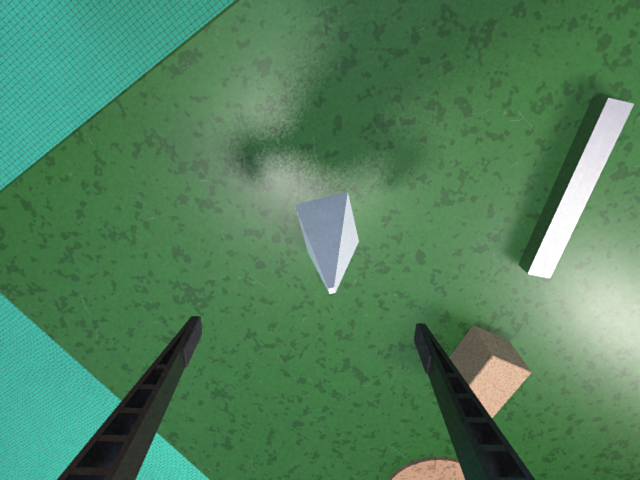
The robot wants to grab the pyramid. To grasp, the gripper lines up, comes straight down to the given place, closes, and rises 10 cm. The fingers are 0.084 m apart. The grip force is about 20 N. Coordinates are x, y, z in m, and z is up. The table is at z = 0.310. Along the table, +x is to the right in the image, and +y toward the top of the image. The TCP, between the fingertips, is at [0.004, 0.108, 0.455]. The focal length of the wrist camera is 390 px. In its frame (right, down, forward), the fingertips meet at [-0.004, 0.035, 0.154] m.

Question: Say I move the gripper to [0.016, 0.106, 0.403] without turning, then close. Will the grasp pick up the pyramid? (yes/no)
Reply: no

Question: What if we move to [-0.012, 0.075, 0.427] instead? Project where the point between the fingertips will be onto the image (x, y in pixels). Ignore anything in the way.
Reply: [277, 351]

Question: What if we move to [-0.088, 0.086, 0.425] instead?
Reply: [120, 329]

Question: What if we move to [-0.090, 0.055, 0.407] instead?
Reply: [143, 358]

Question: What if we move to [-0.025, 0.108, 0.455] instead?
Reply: [234, 328]
